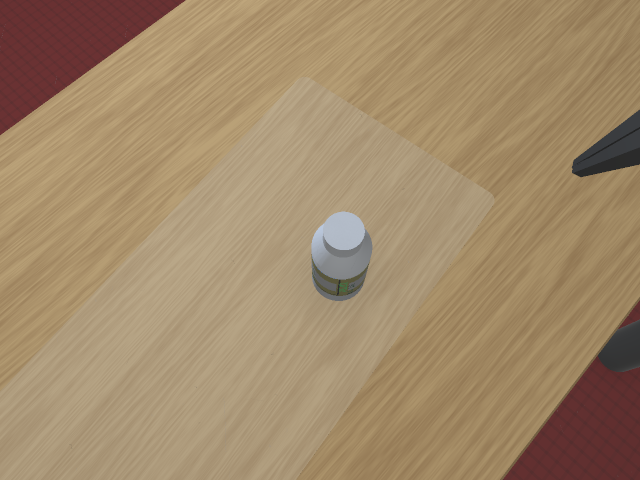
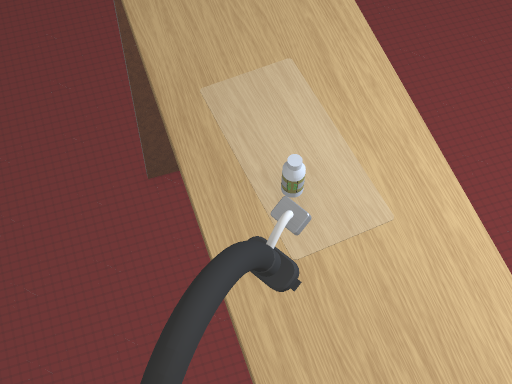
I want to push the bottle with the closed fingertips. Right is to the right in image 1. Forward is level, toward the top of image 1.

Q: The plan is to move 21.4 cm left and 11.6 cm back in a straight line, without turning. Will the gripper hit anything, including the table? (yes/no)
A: yes
